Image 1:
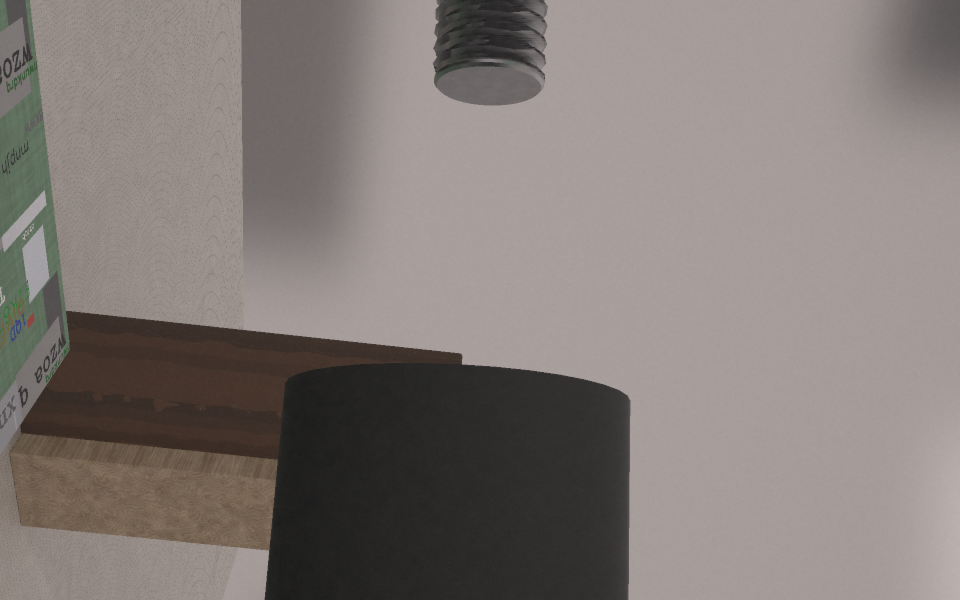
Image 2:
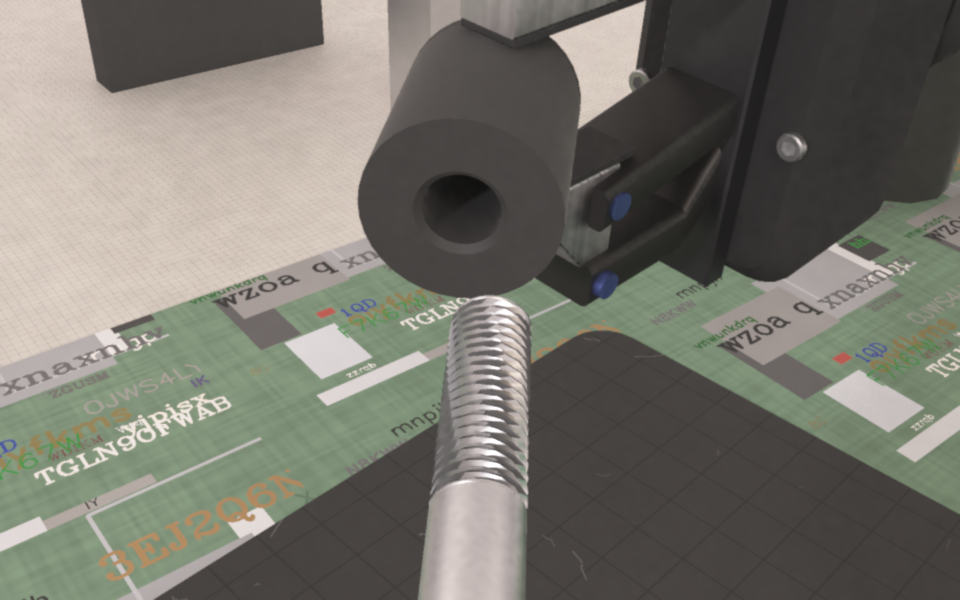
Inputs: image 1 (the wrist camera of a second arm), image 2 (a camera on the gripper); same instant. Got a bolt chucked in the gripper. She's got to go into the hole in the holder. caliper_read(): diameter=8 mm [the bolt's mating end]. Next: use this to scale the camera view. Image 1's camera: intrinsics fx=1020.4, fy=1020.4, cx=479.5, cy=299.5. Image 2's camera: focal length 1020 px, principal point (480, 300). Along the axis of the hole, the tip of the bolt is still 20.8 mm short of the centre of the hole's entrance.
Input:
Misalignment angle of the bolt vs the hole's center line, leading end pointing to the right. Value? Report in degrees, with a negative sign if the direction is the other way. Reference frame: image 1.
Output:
1
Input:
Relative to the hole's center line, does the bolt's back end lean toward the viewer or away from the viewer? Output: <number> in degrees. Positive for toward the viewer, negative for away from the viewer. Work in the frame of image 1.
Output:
5
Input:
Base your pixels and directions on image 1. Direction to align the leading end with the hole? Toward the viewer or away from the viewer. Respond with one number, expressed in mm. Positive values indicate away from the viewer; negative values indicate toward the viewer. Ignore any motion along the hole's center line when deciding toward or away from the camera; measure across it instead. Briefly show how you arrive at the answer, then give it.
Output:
Image 1: leading end at (488, 86), hole at (458, 396)
Image 2: leading end at (491, 325), hole at (460, 214)
Let g be the gap along the axis, d the offset away from image 1's camera, and s the offset to the right in image 1
s ≈ 1.1 mm
In image 1 it looks 21.5 mm out along the axis: 0.99 g - 0.16 d = 21.5
In image 2 it looks 5.9 mm across the axis (right is positive): -0.98 d - 0.19 s = 5.9
Solving: g = 20.7 mm, d = -6.2 mm
Answer: 6.2
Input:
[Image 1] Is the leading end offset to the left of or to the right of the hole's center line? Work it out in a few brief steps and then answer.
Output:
Leading end at (488, 86), hole at (458, 396)
Gap along the axis ≈ 20.8 mm
Pushed straight in, it lands at (474, 382)
Its miss has a component of 16.1 px to the right
Scale that way ≈ 14.87 px/mm
Offset = 16.1 / 14.87 = 1.1 mm
Answer: right
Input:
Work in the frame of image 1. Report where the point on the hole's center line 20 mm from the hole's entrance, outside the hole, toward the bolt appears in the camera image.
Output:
(471, 132)
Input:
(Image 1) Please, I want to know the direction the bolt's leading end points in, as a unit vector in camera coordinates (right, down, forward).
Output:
[-0.03, 0.99, -0.17]
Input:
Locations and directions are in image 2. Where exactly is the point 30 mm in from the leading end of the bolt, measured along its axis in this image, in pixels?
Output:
(472, 584)
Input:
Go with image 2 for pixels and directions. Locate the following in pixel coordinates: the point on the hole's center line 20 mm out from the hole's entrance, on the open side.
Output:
(429, 321)
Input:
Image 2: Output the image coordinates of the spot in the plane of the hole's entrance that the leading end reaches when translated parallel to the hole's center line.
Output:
(514, 212)
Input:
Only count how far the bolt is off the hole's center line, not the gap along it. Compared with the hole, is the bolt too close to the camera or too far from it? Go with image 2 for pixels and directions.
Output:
Too close
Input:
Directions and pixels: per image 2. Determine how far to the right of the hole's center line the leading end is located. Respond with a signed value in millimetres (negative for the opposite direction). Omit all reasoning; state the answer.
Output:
6.0
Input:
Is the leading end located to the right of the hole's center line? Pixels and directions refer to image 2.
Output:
yes
